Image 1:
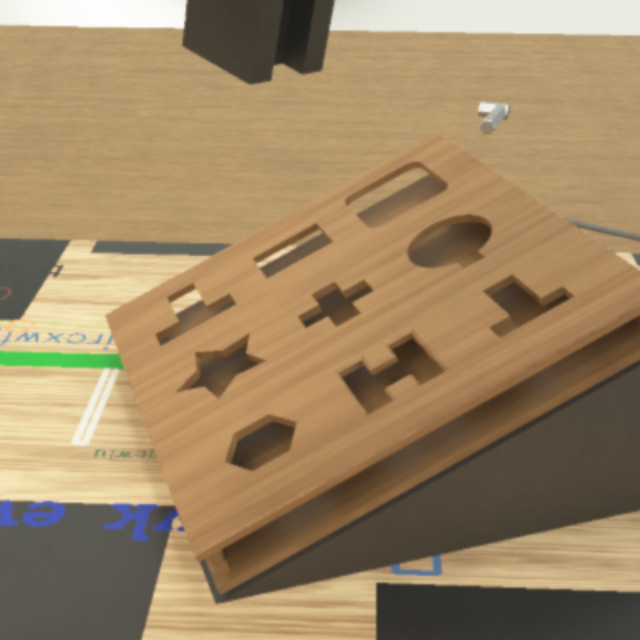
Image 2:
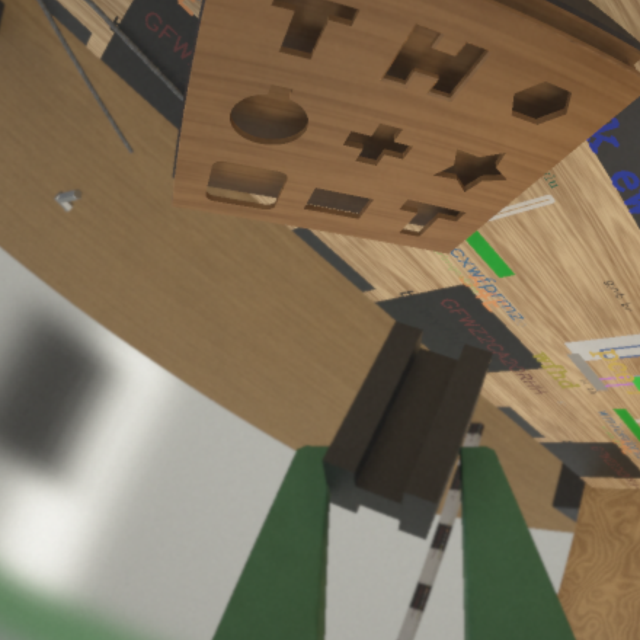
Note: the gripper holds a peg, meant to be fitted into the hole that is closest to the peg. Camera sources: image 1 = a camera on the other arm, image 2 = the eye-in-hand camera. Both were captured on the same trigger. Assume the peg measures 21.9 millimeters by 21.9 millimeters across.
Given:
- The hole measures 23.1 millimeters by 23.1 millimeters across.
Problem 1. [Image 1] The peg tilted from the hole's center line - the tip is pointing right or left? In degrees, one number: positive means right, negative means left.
-31.5
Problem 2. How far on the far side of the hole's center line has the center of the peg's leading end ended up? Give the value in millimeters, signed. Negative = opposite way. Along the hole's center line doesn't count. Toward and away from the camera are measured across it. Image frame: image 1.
7.6
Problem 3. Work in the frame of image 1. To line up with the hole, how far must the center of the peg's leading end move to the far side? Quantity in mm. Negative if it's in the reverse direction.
-7.6
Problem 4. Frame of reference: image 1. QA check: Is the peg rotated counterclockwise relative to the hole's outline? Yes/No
Yes
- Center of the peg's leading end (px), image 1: (252, 58)
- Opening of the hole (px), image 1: (389, 370)
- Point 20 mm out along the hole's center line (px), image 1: (363, 311)
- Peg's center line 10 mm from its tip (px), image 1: (259, 12)
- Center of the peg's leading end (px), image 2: (438, 366)
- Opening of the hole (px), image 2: (435, 65)
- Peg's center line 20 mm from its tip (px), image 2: (406, 438)
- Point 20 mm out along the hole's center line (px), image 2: (439, 116)
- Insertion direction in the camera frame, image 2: [-0.04, -0.93, 0.37]
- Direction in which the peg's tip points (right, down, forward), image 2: [0.36, -0.66, 0.66]
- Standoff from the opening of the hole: 86.7 mm
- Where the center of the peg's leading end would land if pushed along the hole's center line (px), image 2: (420, 80)
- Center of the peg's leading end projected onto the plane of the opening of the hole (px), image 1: (382, 355)
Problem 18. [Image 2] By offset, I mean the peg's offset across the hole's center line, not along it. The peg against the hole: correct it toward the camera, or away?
toward the camera
